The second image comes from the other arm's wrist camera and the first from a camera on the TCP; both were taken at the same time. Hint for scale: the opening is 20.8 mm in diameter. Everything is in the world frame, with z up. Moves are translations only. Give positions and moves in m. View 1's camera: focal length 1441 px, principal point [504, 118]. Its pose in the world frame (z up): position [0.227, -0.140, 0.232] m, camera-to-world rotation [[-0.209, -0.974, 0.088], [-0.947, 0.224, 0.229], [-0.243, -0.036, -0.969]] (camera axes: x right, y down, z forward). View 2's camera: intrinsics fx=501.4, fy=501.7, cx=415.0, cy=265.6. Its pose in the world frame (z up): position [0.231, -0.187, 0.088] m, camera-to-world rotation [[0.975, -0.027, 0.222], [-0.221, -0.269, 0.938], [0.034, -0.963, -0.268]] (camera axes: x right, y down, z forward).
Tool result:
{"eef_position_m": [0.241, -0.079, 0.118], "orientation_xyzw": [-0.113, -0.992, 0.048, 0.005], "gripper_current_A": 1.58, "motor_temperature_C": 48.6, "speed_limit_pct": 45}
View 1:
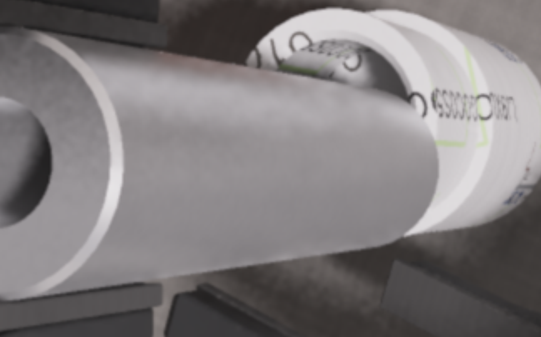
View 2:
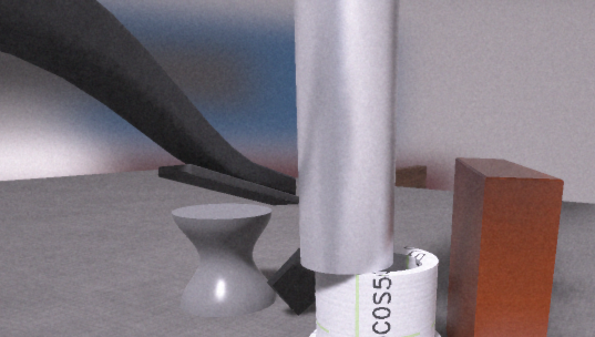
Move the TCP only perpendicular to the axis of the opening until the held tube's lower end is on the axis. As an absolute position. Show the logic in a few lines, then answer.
Now at [0.241, -0.079, 0.118]
Move by [0.007, 0.003, 0.000]
x: 0.241 + 0.007 = 0.248
y: -0.079 + 0.003 = -0.076
z: 0.118 + 0.000 = 0.118
Answer: [0.248, -0.076, 0.118]
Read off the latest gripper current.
1.58 A
